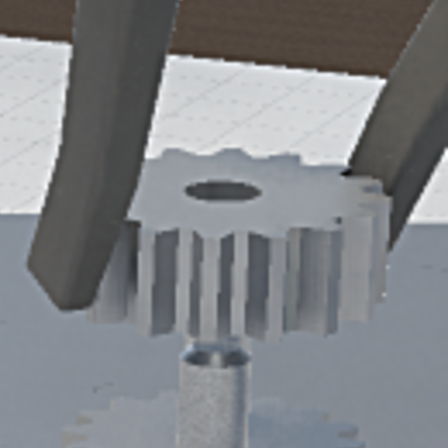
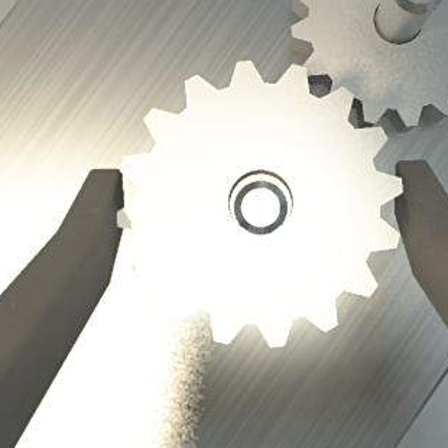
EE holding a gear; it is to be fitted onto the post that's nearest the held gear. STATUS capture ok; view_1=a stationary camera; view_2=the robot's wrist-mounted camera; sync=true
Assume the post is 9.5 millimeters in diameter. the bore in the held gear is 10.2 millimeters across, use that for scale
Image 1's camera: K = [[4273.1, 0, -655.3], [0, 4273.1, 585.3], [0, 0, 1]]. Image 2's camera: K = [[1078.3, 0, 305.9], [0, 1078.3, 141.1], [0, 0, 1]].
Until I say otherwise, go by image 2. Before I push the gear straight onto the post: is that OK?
Yes. It's lined up and straight, so slide it straight on.
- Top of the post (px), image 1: [216, 346]
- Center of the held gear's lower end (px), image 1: [217, 293]
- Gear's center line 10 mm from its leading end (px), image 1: [221, 221]
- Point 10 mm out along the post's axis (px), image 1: [219, 275]
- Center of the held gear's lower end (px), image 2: [260, 204]
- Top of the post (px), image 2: [260, 207]
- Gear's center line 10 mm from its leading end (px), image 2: [260, 203]
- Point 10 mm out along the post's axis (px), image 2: [260, 205]
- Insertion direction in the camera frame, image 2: [-0.04, 0.09, 0.99]
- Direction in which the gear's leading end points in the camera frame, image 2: [-0.04, 0.09, 1.00]
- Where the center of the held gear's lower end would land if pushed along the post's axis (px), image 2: [260, 206]
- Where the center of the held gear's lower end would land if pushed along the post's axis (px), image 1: [215, 345]

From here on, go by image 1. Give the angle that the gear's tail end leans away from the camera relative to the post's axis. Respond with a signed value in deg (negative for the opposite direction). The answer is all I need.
0
